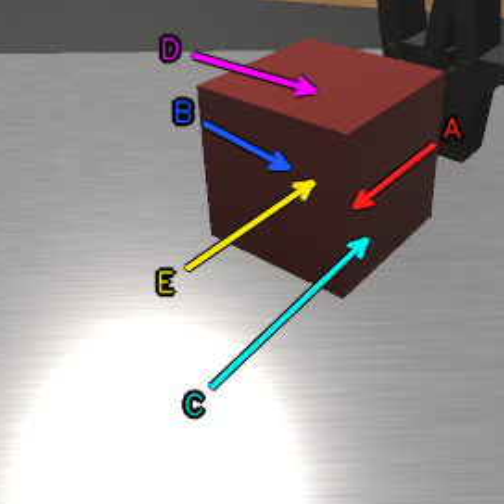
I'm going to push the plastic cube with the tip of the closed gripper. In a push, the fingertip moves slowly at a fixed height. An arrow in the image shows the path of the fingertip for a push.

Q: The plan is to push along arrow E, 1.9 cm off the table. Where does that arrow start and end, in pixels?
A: From (188, 268) to (311, 183)

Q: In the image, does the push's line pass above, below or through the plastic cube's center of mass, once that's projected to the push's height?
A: Through it

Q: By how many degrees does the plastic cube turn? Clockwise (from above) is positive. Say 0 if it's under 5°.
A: 0
